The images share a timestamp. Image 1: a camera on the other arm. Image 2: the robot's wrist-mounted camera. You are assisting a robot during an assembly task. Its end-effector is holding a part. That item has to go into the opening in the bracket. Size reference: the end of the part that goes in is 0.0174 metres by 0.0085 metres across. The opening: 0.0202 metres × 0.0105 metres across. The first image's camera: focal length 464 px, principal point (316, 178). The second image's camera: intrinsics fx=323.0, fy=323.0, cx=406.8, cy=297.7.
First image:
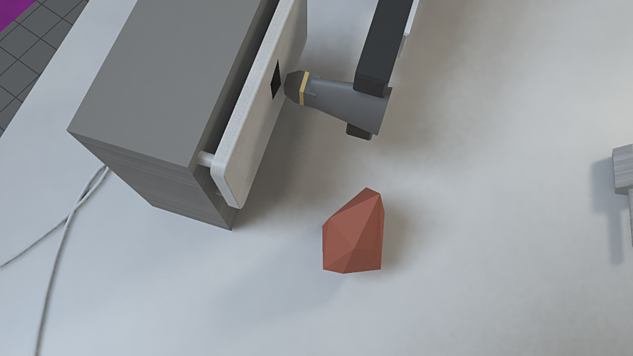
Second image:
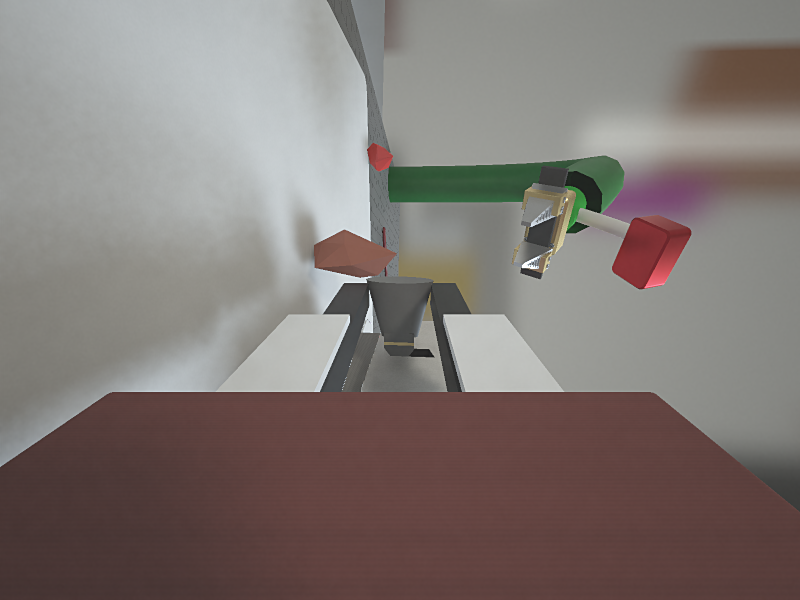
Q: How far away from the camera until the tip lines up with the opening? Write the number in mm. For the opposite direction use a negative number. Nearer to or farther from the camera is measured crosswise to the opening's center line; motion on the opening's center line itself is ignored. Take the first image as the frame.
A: -12.5
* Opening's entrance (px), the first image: (275, 82)
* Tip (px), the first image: (285, 85)
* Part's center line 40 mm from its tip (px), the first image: (371, 109)
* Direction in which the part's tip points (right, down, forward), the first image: [-0.95, -0.29, 0.09]
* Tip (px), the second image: (399, 353)
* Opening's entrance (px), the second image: (418, 352)
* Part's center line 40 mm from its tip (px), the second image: (399, 289)
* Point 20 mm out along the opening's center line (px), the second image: (418, 322)
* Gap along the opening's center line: 2.0 mm
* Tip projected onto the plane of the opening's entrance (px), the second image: (399, 356)
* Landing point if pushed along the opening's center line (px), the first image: (281, 84)
